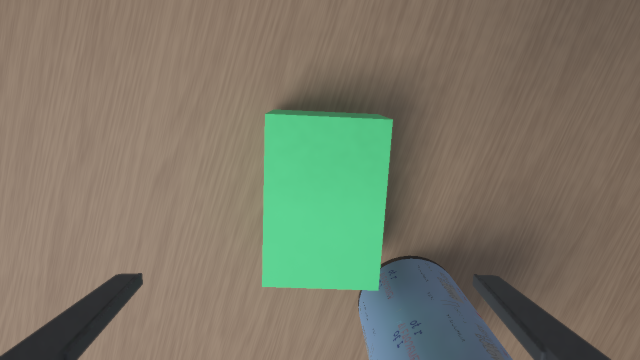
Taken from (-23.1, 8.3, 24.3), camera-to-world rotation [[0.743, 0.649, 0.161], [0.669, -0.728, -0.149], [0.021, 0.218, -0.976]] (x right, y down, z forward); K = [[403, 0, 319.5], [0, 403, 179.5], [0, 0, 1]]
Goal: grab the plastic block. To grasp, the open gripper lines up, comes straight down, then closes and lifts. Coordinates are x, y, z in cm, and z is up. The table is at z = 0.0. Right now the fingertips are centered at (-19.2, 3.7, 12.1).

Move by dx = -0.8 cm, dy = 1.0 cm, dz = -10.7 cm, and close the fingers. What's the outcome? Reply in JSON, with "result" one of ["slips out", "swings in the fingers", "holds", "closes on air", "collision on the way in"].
{"result": "holds"}

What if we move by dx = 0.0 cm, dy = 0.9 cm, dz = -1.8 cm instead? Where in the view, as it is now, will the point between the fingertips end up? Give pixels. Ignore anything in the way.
(326, 239)

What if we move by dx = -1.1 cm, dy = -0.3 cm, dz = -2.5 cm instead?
(282, 237)

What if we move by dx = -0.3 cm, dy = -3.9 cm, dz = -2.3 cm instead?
(238, 315)

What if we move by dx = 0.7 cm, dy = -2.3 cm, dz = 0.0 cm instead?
(281, 338)

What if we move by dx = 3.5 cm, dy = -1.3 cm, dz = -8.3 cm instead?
(341, 264)

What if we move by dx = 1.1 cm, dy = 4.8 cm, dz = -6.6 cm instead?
(394, 159)
